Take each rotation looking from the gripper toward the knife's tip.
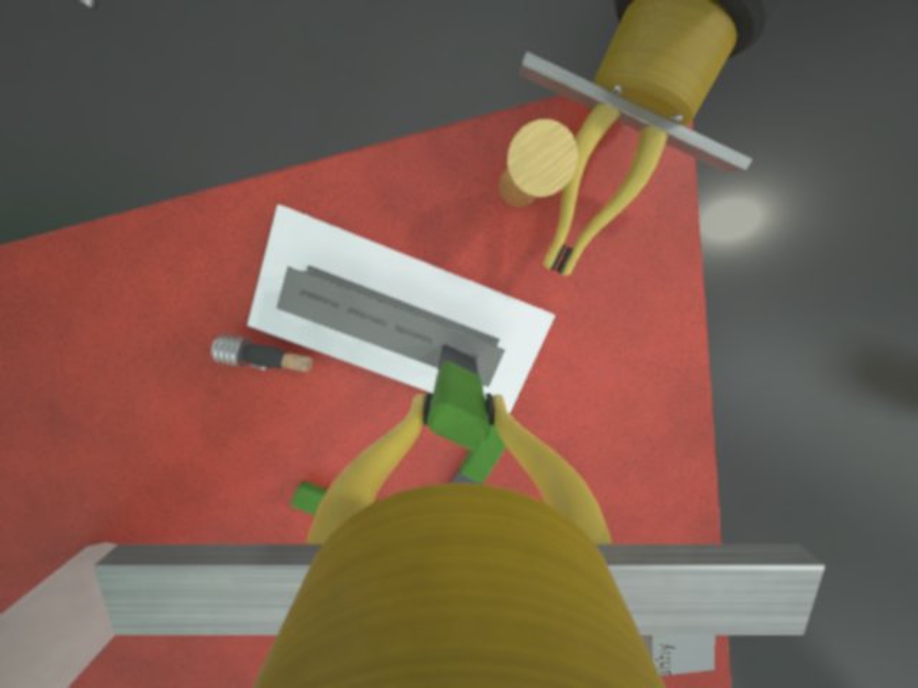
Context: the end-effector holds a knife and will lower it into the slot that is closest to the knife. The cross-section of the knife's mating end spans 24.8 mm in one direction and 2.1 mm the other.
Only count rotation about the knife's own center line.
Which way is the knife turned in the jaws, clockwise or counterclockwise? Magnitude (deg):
clockwise, 27°
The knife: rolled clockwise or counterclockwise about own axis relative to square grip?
clockwise
